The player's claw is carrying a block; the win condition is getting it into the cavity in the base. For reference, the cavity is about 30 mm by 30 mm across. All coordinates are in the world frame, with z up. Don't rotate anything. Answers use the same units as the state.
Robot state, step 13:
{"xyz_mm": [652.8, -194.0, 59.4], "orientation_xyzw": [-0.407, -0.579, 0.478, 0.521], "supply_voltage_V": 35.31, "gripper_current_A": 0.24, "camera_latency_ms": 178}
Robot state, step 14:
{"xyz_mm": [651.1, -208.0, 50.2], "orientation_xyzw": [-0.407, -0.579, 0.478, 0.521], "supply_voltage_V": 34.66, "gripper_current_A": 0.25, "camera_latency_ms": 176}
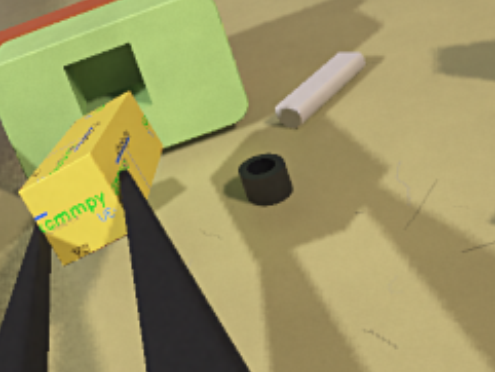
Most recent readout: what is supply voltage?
34.66 V
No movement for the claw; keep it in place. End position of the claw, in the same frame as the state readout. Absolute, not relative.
[651.1, -208.0, 50.2]
